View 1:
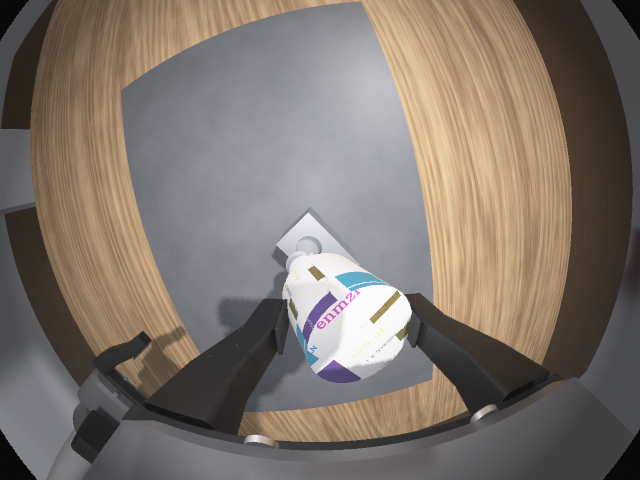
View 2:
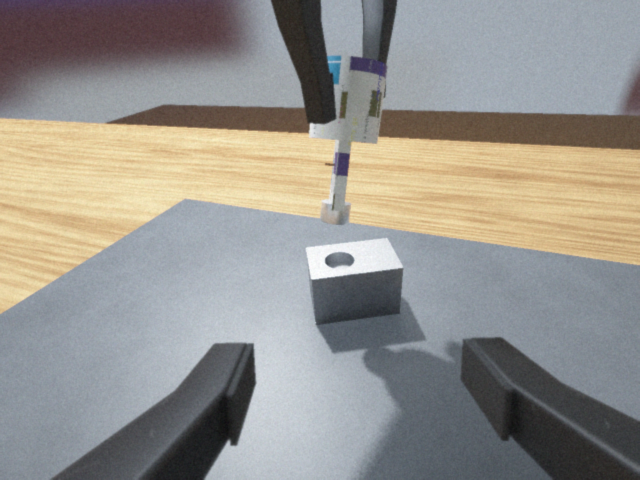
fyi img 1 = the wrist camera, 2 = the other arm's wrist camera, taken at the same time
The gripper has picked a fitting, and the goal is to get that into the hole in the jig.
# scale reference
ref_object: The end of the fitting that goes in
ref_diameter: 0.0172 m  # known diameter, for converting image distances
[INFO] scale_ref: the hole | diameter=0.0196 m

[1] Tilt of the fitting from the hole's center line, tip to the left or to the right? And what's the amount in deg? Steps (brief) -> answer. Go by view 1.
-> Tip at [299, 264]
50 mm back along its center line: [326, 297]
If it were straight, that would be at [289, 304]
The difference has a component of 35.1 px to the right
At about 2.32 px/mm, that's 35.1 / 2.32 = 15.1 mm
Its rear end leans asin(15.1 / 50) = 18° that way, so its tip points to the left
Final answer: 18° left
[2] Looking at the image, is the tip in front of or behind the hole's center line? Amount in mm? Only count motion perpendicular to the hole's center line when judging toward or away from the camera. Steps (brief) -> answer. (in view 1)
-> View 1: tip at [299, 264], hole at [308, 248]
View 2: tip at [334, 221], hole at [339, 260]
Let g be the gap along the axis, d the offset away from view 1's camera, and s the offset to the right in view 1
s ≈ -4.7 mm
In view 1 it looks 10.6 mm out along the axis: 0.29 g + 0.96 d + 0.04 s = 10.6
In view 2 it looks 22.6 mm out along the axis: 0.82 g - 0.42 d + 0.4 s = 22.6
Solving: g = 30.8 mm, d = 1.9 mm
Final answer: 1.9 mm behind
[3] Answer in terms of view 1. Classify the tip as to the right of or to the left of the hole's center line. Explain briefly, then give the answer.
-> Tip at [299, 264], hole at [308, 248]
Gap along the axis ≈ 31.1 mm
Pushed straight in, it lands at [302, 249]
Its miss has a component of 6.3 px to the left
Scale that way ≈ 1.32 px/mm
Offset = 6.3 / 1.32 = 4.8 mm
Final answer: left
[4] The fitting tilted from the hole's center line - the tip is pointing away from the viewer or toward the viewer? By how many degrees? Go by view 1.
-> 7° away
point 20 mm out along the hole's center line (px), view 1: [307, 257]
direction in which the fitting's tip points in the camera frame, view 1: [-0.32, -0.17, 0.93]
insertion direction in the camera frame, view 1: [-0.01, -0.23, 0.97]
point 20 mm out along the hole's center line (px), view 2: [338, 233]
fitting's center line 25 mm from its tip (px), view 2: [339, 178]
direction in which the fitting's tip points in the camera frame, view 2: [-0.09, 0.96, 0.27]
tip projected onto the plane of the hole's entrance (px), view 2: [336, 264]
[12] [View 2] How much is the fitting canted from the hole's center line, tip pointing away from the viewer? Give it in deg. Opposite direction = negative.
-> -17
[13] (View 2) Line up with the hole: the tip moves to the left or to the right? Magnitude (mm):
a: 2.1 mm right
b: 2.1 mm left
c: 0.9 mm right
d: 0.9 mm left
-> a
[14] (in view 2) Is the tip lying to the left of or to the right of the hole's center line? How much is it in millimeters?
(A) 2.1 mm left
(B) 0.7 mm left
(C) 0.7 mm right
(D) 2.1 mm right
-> A
